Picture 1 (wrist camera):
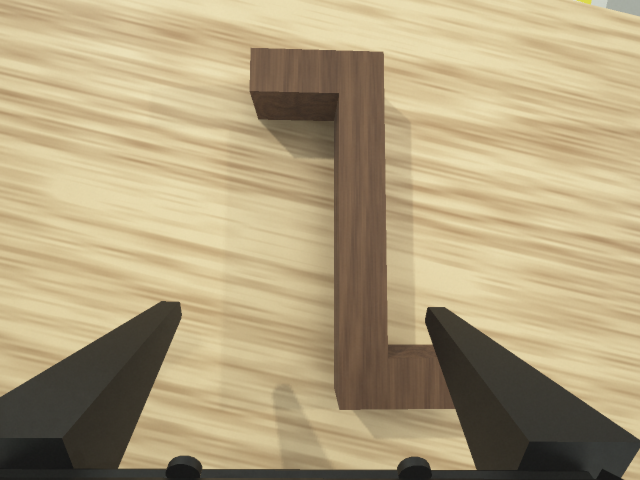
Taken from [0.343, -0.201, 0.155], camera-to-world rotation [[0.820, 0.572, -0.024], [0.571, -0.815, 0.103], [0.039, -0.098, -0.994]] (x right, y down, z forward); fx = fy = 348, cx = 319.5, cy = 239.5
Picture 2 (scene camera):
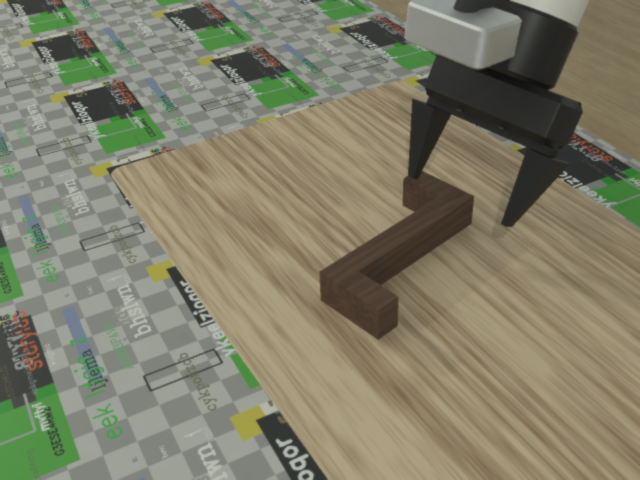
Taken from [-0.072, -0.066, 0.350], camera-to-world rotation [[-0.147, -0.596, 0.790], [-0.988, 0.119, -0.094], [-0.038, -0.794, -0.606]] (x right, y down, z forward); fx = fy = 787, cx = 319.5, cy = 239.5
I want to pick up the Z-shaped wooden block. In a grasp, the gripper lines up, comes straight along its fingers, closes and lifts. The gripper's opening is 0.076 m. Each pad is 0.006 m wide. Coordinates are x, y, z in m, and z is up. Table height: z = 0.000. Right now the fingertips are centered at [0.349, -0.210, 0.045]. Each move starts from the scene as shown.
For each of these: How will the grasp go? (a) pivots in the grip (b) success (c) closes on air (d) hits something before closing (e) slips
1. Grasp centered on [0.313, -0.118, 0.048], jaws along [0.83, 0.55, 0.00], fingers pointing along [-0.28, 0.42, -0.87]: c
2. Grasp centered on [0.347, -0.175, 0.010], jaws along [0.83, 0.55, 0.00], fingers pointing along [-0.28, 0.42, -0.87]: b
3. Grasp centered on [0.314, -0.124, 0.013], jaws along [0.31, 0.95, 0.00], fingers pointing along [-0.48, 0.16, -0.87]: b
